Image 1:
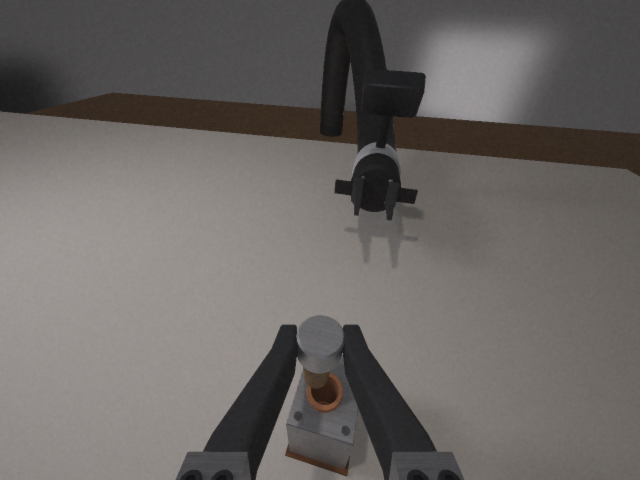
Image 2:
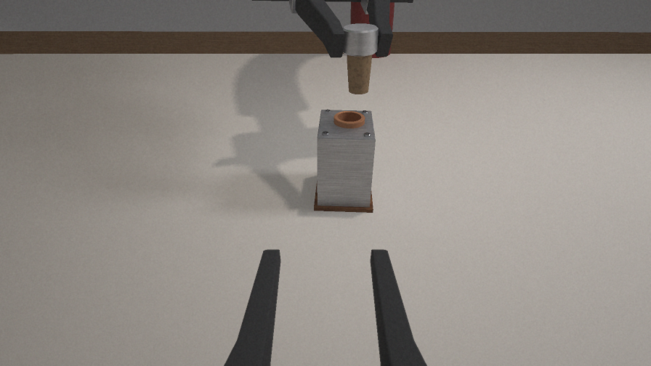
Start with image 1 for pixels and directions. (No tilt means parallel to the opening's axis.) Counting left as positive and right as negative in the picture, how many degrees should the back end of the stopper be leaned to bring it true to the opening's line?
1.9°
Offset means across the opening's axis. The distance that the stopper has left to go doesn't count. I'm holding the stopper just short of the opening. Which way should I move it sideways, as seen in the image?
Right.
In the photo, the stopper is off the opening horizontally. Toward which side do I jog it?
The right side
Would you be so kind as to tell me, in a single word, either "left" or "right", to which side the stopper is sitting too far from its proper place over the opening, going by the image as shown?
left
